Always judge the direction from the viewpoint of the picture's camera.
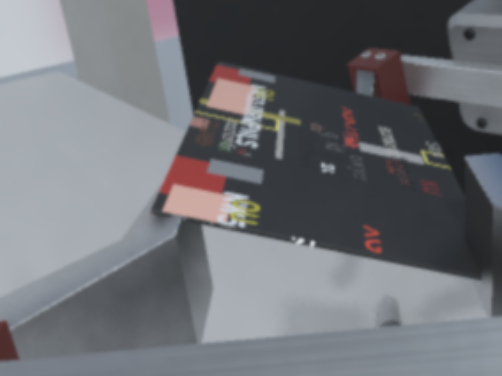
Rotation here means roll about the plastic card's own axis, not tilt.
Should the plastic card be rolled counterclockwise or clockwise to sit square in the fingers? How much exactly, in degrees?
counterclockwise, 19 deg

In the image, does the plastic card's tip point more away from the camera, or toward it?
away
